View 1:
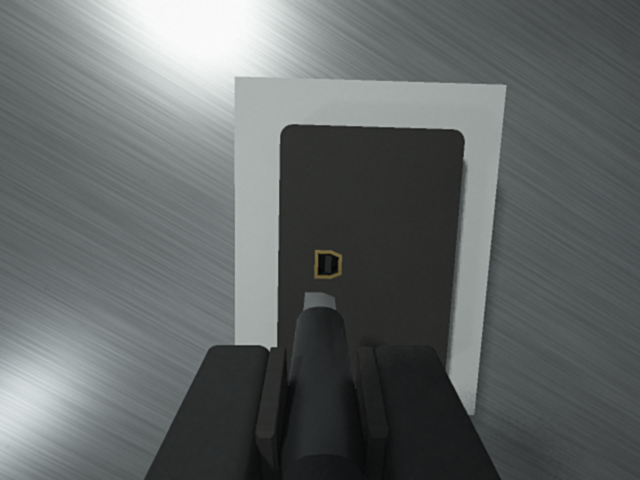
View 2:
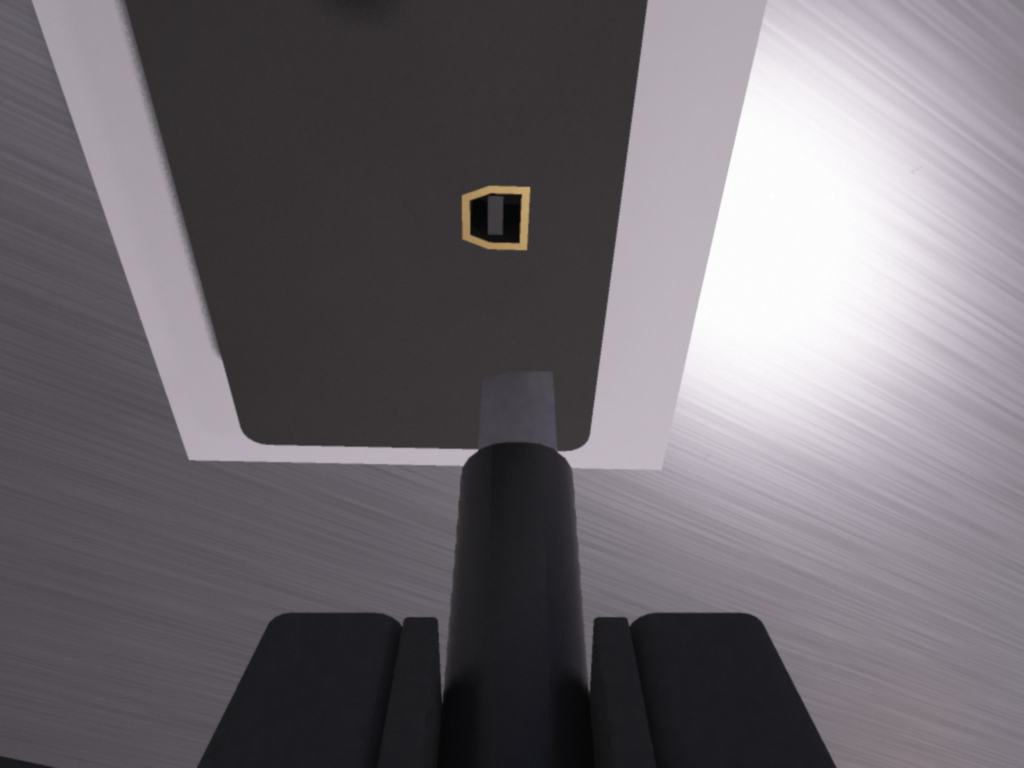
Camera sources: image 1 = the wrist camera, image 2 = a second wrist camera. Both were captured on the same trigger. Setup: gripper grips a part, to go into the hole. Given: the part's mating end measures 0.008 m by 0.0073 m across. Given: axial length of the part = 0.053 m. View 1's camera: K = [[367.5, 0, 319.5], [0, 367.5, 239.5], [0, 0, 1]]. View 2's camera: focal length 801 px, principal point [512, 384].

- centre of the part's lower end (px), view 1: [319, 307]
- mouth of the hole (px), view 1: [328, 264]
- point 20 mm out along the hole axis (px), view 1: [329, 278]
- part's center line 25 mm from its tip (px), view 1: [320, 358]
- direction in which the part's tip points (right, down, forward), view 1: [-0.01, -0.20, 0.98]
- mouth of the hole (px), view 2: [495, 218]
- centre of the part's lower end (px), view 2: [517, 400]
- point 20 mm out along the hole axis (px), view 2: [492, 296]
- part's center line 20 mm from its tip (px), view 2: [516, 545]
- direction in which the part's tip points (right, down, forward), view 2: [0.01, -0.62, 0.79]
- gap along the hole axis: 42 mm
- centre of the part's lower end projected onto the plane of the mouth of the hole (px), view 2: [515, 206]
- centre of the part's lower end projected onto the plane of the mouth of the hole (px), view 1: [319, 270]
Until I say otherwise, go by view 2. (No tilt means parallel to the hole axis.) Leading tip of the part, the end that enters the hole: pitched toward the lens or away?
Away
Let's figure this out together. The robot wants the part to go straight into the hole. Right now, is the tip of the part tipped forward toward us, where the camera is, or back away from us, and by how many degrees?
Back away from us, 3 degrees.
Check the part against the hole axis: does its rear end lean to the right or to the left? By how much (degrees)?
0°
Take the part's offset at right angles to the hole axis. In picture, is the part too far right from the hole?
Yes
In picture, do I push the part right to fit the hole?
No
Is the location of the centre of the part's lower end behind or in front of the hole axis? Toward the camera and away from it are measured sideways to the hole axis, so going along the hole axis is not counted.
in front
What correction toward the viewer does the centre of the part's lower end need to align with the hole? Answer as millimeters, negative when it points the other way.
-2
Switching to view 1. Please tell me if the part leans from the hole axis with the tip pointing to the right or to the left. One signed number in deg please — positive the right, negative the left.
0
